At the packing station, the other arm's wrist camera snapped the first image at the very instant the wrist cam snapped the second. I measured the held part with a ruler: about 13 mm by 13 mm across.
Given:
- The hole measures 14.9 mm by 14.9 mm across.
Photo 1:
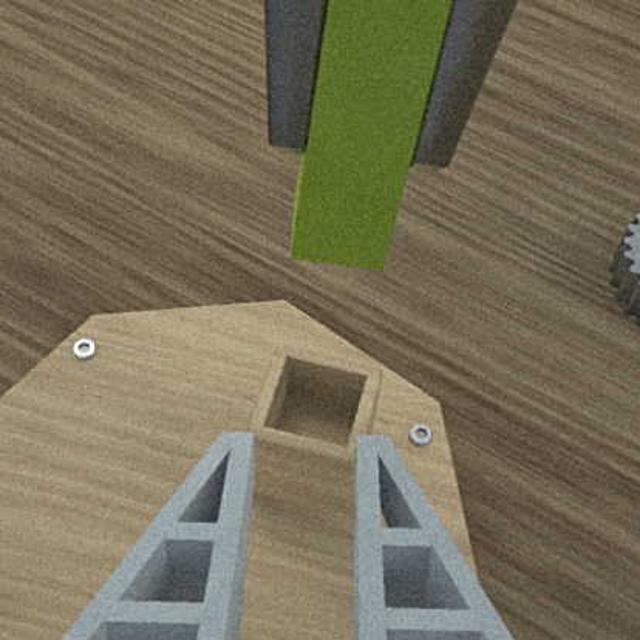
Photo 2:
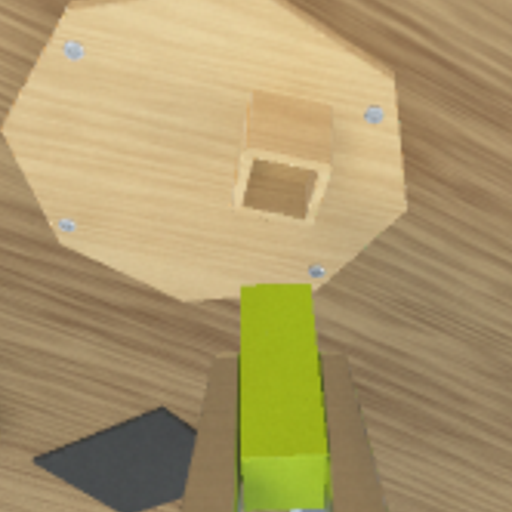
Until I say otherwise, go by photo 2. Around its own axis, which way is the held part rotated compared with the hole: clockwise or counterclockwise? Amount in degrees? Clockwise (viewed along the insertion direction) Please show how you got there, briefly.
Across its tip, its midline runs from x=241, y=310 to x=309, y=308
Matched to the hole, that would run from x=242, y=304 to x=309, y=314
So it's rolled about 13° counterclockwise
Answer: 13° counterclockwise
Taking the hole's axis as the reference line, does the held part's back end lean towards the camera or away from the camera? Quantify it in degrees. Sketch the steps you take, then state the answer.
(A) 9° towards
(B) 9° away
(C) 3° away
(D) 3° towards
Tip at x=275, y=309
30 mm back along its center line: x=281, y=429
If it were straight, that would be at x=265, y=446
The difference has a component of 15.2 px towards the camera
At about 3.25 px/mm, that's 15.2 / 3.25 = 4.7 mm
Its back end leans asin(4.7 / 30) = 9° that way, so its tip points away from the camera
Answer: A
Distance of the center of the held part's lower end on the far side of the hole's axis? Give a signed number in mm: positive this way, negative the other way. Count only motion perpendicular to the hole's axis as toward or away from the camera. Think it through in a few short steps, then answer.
Photo 2: tip at x=275, y=309, hole at x=279, y=190
Photo 1: tip at x=337, y=235, hole at x=316, y=400
Let g be the gap along the axis, d the offset away from photo 2's camera, and s the offset to the right in photo 2
s ≈ 1.1 mm
In photo 2 it looks 22.6 mm out along the axis: 0.66 g + 0.75 d = 22.6
In photo 1 it looks 23.7 mm out along the axis: 0.51 g - 0.86 d - 0.04 s = 23.7
Solving: g = 39.2 mm, d = -4.4 mm
Answer: -4.4
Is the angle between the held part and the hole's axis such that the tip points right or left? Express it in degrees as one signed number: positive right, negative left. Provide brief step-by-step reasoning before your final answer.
Tip at x=275, y=309
30 mm back along its center line: x=281, y=429
If it were straight, that would be at x=265, y=446
The difference has a component of 14.2 px right
At about 6.07 px/mm, that's 14.2 / 6.07 = 2.3 mm
Its back end leans asin(2.3 / 30) = 4° that way, so its tip points left
Answer: -4
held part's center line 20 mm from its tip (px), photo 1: x=360, y=116
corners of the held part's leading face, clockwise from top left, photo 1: x=294, y=199, x=381, y=211, x=382, y=272, x=289, y=260
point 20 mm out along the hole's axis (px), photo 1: x=321, y=336
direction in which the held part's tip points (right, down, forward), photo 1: [-0.15, 0.61, 0.78]
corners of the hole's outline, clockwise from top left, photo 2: x=253, y=158, x=319, y=172, x=304, y=219, x=241, y=207
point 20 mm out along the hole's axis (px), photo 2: x=274, y=253
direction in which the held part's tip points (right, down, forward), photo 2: [-0.04, -0.63, 0.78]
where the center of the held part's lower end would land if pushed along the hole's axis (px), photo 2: x=285, y=175
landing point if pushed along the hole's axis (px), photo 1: x=324, y=379
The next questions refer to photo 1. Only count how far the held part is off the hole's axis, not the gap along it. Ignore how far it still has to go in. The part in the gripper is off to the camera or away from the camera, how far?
Away from the camera, 4.5 mm.
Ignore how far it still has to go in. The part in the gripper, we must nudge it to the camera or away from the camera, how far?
To the camera, 4.5 mm.
